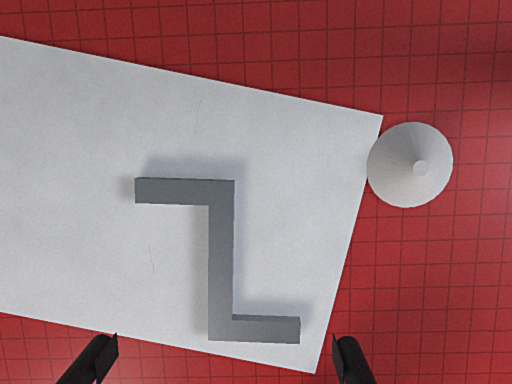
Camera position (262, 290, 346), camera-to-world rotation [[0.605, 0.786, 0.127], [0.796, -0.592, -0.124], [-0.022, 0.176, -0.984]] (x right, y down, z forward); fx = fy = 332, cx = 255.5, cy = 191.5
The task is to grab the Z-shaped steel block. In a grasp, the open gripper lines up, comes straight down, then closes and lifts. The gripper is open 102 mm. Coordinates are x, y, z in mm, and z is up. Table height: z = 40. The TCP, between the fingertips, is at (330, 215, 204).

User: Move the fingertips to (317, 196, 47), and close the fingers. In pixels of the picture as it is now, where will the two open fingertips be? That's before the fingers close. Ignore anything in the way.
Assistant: (165, 241) and (272, 241)

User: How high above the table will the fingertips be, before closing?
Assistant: 7 mm

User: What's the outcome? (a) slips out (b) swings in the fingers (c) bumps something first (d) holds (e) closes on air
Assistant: d

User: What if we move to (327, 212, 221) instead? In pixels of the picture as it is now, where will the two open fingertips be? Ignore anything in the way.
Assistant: (92, 367) and (330, 369)

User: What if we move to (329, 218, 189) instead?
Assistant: (133, 321) and (329, 323)

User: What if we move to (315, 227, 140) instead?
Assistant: (158, 257) and (313, 258)

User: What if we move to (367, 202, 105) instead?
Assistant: (190, 309) and (319, 309)

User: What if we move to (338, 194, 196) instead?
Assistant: (105, 367) and (304, 369)

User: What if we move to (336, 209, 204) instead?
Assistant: (116, 360) and (328, 362)

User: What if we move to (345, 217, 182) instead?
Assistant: (157, 337) and (343, 338)
